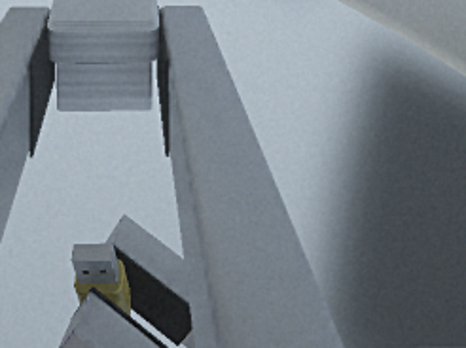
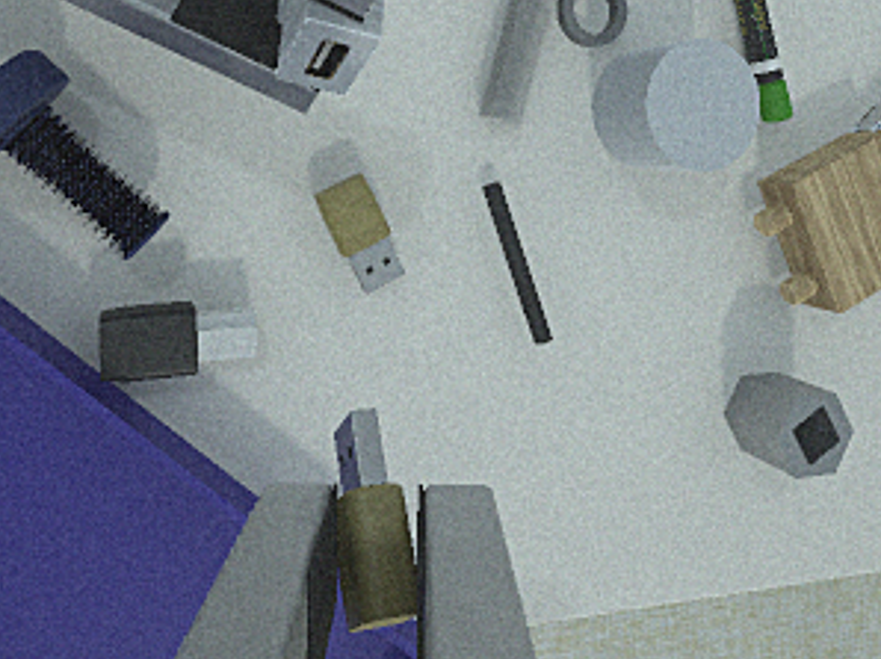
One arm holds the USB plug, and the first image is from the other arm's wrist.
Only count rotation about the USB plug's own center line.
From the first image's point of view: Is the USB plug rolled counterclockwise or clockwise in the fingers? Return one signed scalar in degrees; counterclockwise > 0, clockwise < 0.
17

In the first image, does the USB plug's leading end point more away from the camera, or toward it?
Toward

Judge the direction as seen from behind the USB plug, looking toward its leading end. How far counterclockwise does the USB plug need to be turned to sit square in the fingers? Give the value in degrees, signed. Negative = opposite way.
17
